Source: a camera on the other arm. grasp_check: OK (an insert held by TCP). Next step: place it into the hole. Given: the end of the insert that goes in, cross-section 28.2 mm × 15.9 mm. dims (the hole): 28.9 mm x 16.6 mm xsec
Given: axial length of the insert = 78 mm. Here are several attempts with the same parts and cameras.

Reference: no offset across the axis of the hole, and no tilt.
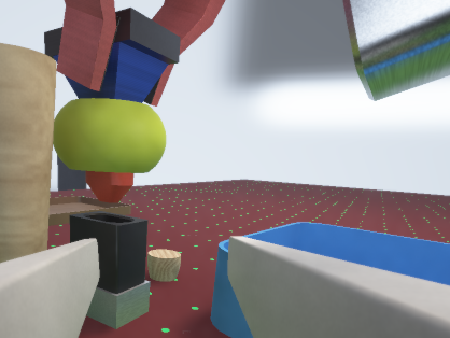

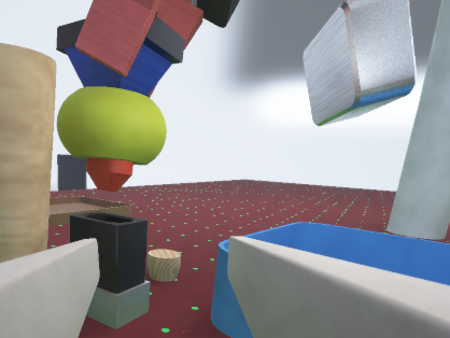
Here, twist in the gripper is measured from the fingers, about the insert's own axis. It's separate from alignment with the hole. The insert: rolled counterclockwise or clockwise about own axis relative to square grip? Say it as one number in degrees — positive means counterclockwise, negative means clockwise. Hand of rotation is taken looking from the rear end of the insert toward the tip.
-30

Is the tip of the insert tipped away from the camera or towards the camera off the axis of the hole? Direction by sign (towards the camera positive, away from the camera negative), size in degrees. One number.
4
